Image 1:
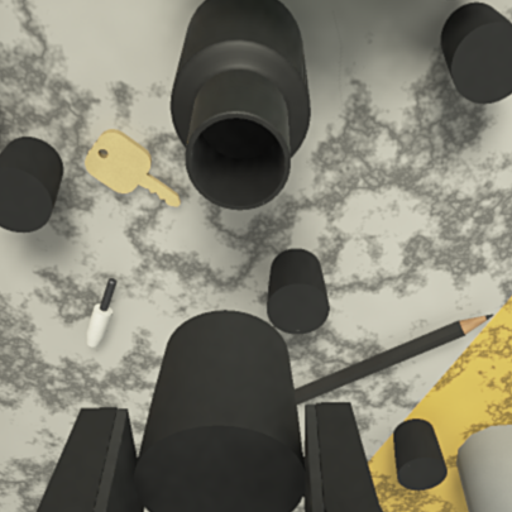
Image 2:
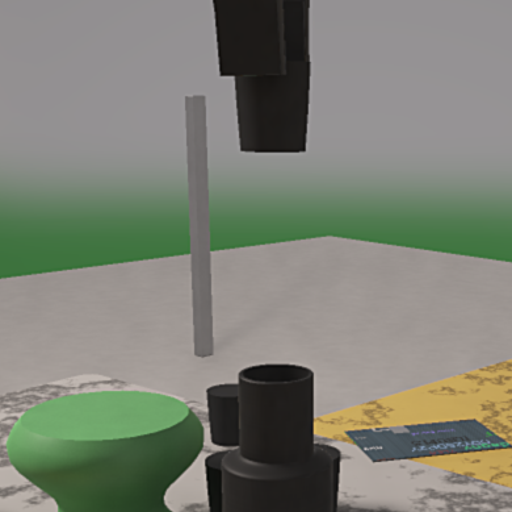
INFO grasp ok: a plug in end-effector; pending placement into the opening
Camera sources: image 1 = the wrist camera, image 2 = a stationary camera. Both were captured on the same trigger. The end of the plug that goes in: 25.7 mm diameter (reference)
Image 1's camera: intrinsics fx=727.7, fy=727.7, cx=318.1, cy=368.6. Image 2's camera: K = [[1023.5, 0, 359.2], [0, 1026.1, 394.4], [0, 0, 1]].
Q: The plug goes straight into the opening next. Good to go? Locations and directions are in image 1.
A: Yes. It's lined up and straight, so guide it straight in.
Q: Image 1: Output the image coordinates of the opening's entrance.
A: [238, 163]
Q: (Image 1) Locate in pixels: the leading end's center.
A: [227, 359]
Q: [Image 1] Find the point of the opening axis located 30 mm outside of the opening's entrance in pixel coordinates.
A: [235, 219]
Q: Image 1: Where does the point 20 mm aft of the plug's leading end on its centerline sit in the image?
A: [223, 436]
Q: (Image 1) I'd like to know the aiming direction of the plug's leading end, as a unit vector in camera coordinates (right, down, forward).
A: [-0.06, -0.66, 0.75]
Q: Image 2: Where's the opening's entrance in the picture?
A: [276, 373]
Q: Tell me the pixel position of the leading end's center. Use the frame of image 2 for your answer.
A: [273, 150]
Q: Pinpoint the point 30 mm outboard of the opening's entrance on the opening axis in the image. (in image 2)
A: [275, 295]
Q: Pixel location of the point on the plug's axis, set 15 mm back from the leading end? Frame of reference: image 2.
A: [272, 107]
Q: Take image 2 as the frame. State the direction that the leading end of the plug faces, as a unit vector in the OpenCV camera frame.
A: [-0.01, 0.96, 0.28]
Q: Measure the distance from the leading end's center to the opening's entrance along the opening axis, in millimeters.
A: 82.7
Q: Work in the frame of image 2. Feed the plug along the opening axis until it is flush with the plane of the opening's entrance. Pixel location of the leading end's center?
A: [276, 373]
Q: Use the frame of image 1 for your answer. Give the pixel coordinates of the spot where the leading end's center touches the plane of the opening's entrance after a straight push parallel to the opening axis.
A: [238, 163]
